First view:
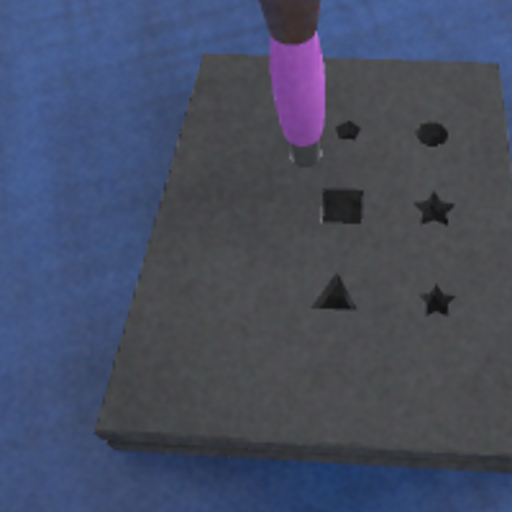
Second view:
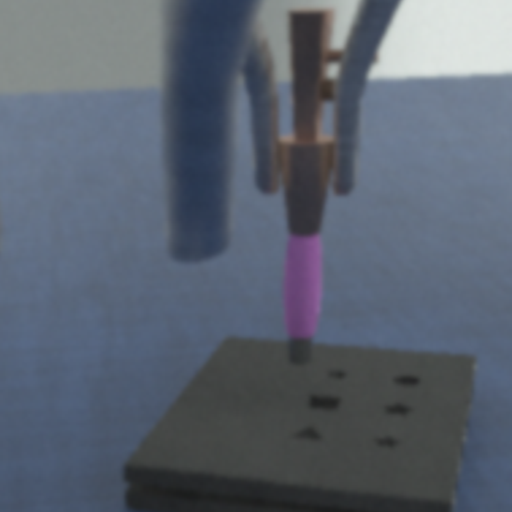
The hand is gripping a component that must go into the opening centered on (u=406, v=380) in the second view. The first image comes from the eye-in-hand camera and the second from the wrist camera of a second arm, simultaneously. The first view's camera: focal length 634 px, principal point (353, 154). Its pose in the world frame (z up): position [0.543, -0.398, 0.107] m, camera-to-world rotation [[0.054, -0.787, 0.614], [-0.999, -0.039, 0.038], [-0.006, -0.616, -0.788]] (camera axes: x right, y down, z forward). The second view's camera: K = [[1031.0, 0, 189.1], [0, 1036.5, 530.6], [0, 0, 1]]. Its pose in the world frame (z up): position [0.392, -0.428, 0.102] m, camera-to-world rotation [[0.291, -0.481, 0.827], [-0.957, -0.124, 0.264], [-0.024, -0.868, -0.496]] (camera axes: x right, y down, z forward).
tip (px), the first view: (305, 156)
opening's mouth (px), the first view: (432, 133)
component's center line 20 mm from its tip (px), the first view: (297, 73)
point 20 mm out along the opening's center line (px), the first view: (442, 59)
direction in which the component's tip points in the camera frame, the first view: [0.00, 0.63, 0.77]
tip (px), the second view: (299, 360)
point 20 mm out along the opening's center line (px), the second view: (413, 296)
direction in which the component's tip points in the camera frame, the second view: [0.02, 0.88, 0.48]
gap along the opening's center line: 0.73 cm
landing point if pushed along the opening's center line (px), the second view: (298, 391)
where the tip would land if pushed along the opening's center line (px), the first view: (308, 180)

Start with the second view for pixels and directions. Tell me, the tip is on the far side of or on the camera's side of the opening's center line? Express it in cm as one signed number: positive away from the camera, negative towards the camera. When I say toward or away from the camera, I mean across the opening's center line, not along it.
-0.91

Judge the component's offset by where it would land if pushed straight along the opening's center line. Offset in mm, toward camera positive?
9.1 mm

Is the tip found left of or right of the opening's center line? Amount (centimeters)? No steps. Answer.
2.47 cm left

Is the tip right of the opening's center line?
no

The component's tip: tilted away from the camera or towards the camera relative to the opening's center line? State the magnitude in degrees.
1° towards
